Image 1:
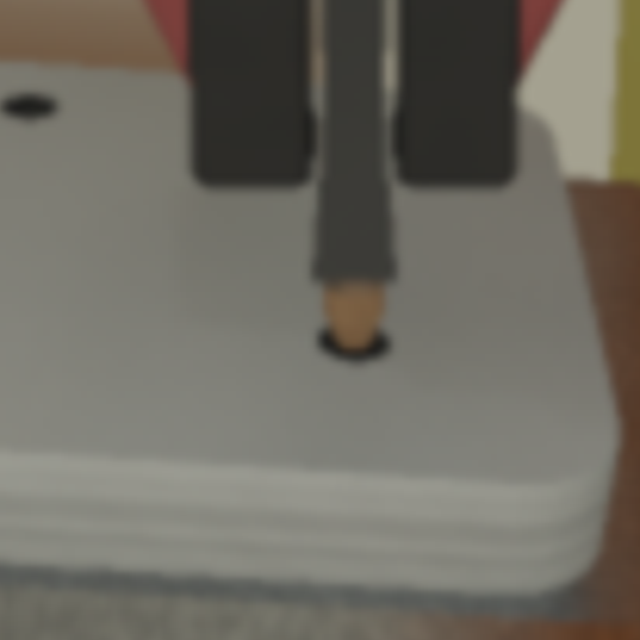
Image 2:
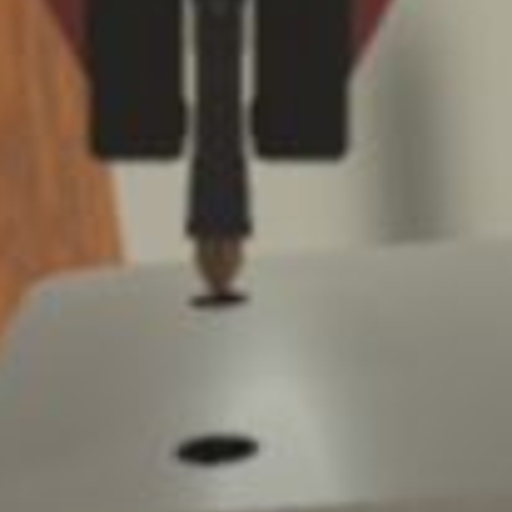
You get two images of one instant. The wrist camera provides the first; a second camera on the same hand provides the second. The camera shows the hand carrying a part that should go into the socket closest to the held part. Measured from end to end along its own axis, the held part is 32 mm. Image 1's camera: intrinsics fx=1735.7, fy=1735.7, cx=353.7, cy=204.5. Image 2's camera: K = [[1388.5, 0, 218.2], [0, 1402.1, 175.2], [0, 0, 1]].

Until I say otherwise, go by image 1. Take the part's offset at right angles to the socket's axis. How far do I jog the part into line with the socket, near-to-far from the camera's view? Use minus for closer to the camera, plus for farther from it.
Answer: +1.3 mm
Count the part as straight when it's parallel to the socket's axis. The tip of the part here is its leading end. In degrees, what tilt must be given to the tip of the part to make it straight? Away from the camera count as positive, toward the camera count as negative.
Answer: +9°
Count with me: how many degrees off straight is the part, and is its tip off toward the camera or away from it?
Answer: 9 degrees, toward the camera.
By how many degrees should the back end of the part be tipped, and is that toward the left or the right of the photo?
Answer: 5°, toward the right.
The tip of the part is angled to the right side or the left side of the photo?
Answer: It is angled to the right side.
